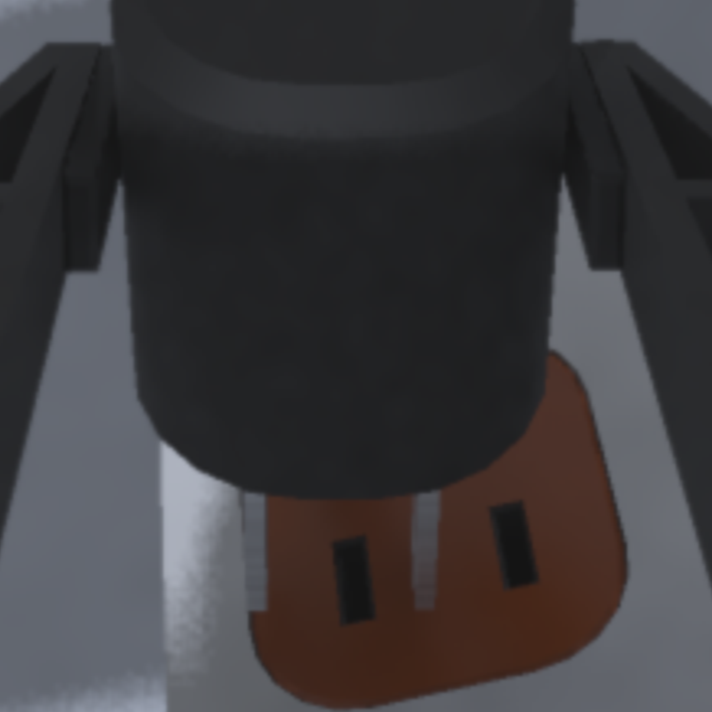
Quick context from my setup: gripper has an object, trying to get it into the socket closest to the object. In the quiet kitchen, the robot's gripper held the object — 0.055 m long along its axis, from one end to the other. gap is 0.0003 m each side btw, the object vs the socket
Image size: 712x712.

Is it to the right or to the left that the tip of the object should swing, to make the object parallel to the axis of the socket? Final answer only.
Right
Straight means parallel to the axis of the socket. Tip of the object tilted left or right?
Left
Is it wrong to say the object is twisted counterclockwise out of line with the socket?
Yes
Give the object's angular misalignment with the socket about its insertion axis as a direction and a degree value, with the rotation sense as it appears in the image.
clockwise 5 deg
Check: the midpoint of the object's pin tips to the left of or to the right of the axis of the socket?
Left
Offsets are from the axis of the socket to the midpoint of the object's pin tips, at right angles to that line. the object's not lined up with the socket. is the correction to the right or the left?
to the right
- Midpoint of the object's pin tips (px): (339, 519)
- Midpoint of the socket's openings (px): (425, 506)
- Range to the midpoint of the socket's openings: 17.4 cm
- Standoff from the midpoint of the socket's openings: 2 mm
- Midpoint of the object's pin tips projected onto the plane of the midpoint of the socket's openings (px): (343, 531)
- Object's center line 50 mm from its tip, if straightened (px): (189, 39)
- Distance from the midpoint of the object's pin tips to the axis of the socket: 7 mm
